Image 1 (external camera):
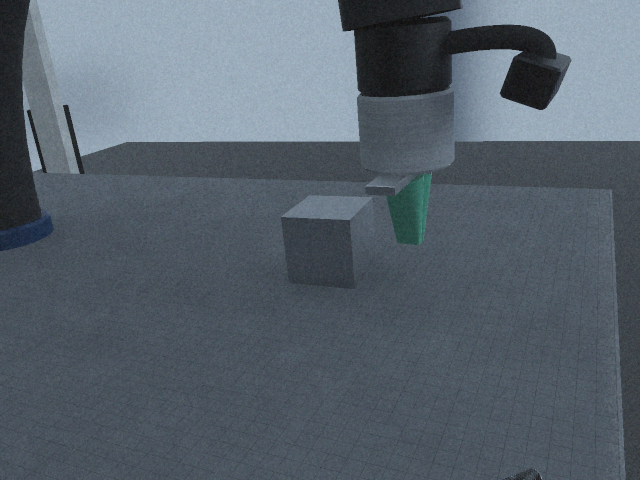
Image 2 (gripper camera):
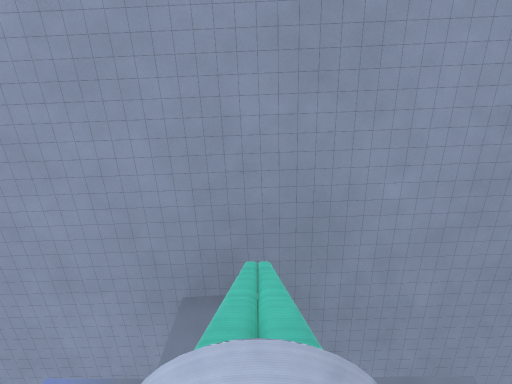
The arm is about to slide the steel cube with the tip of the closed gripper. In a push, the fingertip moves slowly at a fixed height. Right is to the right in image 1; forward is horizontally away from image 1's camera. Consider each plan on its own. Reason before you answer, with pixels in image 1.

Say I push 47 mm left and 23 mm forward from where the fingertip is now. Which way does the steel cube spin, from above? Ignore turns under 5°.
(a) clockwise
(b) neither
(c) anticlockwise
Center of mass: (331, 239)
Path: (410, 241) to (343, 236)
Looking along the push, its line passes 19 mm left of the center of mass.
Pushing on the left turns it clockwise.
Answer: a

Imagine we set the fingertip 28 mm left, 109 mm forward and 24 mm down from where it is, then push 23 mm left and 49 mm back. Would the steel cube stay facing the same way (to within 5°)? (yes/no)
Center of mass: (331, 239)
Path: (362, 225) to (339, 247)
Looking along the push, its line passes 1 mm left of the center of mass.
That leaves almost no lever to turn it.
Answer: yes
